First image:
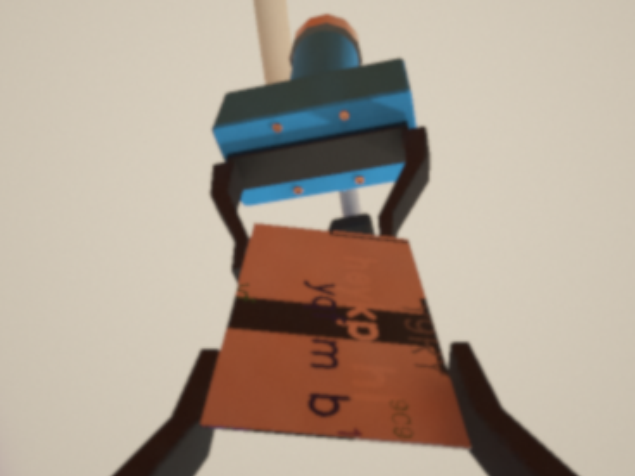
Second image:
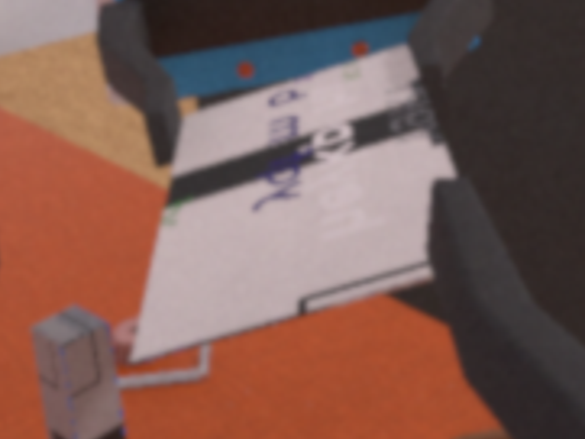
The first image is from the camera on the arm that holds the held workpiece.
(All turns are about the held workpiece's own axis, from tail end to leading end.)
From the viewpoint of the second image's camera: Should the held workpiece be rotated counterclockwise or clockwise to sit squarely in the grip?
Clockwise
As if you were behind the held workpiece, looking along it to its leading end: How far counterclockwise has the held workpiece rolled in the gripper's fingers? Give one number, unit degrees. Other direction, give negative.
-9
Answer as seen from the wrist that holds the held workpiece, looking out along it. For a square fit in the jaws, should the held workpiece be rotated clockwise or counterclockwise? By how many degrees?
Counterclockwise, 9°
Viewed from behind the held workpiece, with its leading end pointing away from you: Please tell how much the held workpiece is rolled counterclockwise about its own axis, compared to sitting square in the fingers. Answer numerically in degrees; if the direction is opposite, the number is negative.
-9
